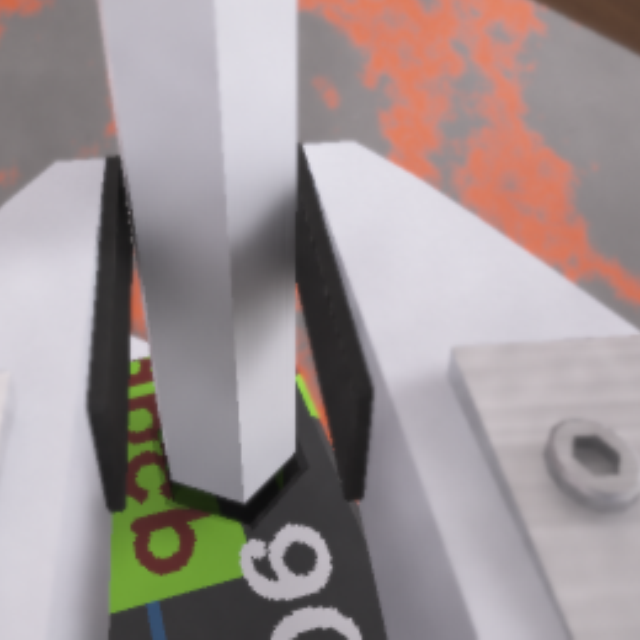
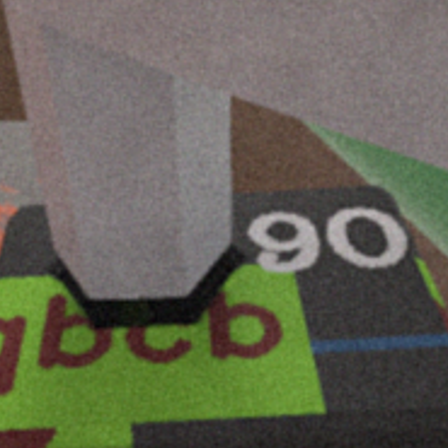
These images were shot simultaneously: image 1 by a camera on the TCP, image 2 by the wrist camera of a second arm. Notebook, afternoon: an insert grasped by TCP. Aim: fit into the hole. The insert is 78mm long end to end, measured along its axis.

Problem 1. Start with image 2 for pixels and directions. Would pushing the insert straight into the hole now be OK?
No. Roll the insert 2 deg counterclockwise, as seen from its tail end. Then push it straight in.
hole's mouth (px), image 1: (225, 445)
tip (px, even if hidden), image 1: (224, 436)
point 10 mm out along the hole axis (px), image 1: (223, 397)
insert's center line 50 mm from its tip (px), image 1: (201, 130)
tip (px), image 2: (143, 253)
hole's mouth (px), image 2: (146, 264)
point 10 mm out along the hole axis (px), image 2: (138, 186)
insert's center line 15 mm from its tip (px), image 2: (129, 128)
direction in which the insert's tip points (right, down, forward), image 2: [0.05, 0.78, 0.62]
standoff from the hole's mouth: 2 mm
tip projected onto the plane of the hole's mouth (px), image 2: (144, 264)
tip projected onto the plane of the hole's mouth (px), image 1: (225, 443)
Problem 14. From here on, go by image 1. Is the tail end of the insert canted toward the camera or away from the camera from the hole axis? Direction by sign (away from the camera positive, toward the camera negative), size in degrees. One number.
0
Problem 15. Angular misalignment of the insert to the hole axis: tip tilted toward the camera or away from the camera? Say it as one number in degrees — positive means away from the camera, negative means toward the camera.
0
